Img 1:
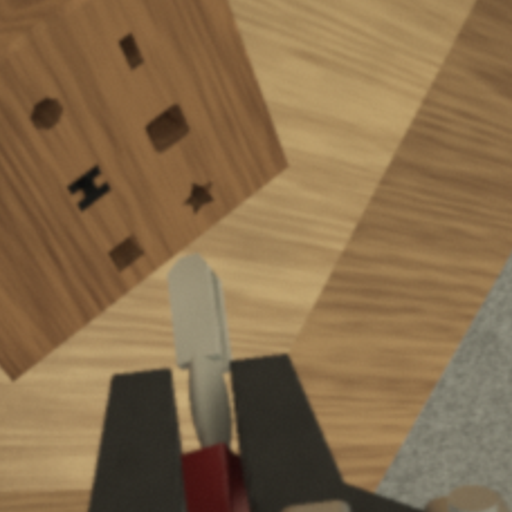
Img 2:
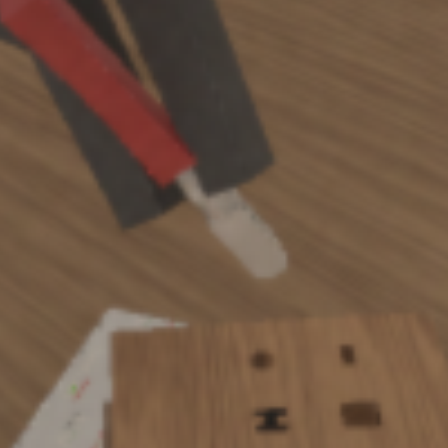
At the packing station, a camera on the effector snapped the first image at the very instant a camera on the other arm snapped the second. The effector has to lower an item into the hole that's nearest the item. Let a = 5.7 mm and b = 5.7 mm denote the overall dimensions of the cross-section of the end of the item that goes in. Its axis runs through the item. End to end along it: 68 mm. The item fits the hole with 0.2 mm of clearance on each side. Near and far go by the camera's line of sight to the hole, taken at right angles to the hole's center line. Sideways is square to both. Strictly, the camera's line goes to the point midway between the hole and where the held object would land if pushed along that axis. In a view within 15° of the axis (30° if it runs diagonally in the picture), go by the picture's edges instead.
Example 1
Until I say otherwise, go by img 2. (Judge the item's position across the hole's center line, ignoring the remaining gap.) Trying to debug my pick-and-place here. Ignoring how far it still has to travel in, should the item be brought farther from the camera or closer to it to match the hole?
Closer
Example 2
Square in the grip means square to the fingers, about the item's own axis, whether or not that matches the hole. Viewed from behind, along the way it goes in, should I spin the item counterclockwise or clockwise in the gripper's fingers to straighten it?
clockwise
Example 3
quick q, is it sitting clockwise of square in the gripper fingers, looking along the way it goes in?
no
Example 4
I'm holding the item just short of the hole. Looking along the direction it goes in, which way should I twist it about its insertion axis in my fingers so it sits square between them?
Clockwise
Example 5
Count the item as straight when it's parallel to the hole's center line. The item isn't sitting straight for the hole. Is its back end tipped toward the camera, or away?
Toward
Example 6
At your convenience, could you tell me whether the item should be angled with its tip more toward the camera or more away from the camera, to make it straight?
Toward
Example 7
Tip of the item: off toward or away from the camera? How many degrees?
Away, 14°
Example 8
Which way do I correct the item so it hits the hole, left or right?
left
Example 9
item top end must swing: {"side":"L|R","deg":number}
{"side":"R","deg":31}
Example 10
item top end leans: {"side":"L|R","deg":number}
{"side":"L","deg":31}
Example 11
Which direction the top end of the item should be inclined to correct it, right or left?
It should be inclined to the right.
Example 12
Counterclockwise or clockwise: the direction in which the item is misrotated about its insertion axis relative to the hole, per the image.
counterclockwise
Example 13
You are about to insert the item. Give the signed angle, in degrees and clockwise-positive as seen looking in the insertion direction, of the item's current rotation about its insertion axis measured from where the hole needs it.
-8°
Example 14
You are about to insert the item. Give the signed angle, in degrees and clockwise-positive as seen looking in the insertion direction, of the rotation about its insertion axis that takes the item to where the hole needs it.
+8°
